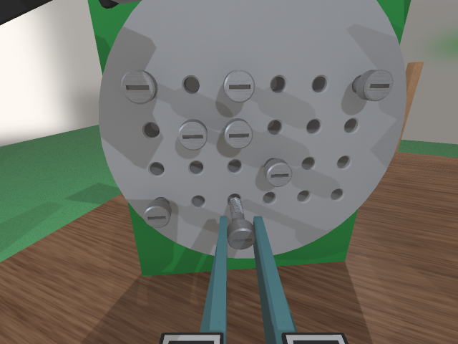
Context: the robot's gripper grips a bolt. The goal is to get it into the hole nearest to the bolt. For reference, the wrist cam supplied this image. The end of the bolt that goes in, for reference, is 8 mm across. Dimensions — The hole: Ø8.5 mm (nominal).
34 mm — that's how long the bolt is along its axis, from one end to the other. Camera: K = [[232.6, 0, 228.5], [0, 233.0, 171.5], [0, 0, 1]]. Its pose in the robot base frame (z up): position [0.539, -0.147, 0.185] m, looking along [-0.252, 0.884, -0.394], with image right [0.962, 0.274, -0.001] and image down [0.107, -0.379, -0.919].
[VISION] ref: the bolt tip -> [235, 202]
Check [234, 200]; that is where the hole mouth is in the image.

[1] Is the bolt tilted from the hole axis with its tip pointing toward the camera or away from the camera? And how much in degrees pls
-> Toward, 5°

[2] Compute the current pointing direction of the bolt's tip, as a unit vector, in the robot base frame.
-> [-0.35, 0.93, 0.10]

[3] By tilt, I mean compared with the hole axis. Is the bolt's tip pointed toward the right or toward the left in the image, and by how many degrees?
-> Toward the right, 2°

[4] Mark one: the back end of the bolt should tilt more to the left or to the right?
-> right

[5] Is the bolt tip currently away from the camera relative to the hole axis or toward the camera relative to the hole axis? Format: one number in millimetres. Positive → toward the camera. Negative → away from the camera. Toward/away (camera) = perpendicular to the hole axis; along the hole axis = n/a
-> 0

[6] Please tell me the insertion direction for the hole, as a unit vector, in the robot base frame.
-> [-0.36, 0.93, 0.00]

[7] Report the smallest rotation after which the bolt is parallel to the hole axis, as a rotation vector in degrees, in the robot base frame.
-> [-5, -2, 1]
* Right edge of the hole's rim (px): [240, 198]
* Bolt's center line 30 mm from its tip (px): [241, 234]
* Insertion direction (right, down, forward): [-0.09, -0.39, 0.91]
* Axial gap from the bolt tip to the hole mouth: 3 mm
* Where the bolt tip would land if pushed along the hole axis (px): [234, 200]
